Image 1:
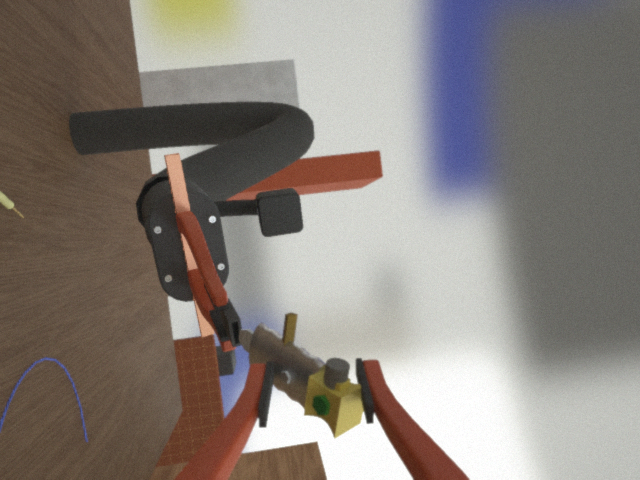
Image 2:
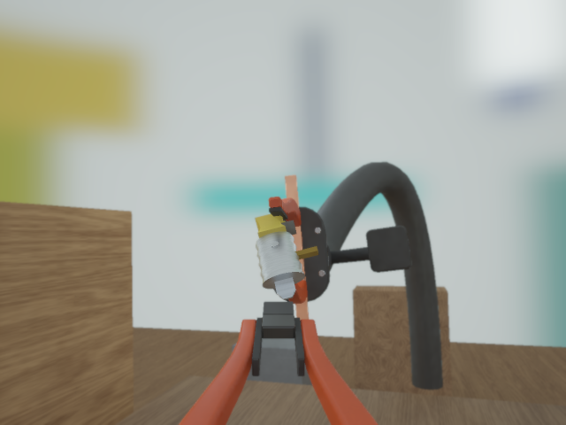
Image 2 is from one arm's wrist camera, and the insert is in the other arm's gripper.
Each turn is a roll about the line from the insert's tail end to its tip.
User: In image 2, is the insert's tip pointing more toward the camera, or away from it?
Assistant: toward
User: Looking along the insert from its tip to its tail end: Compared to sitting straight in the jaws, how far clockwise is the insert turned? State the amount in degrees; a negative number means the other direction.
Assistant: -12.9
